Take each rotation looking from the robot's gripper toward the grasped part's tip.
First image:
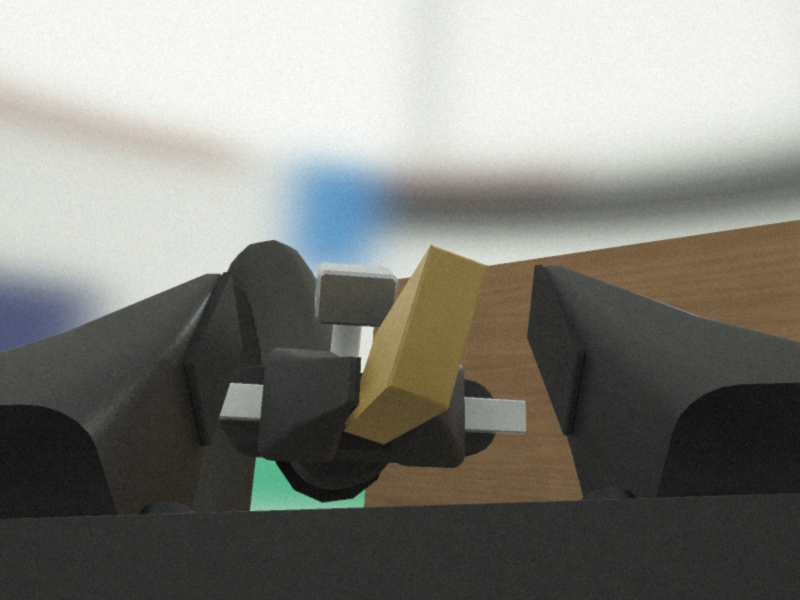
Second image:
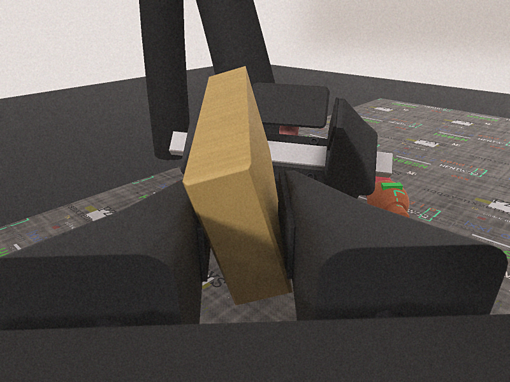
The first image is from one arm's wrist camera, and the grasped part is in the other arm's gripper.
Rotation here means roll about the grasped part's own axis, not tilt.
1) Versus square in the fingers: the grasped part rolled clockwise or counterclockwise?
Counterclockwise

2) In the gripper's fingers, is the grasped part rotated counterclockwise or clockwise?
Counterclockwise
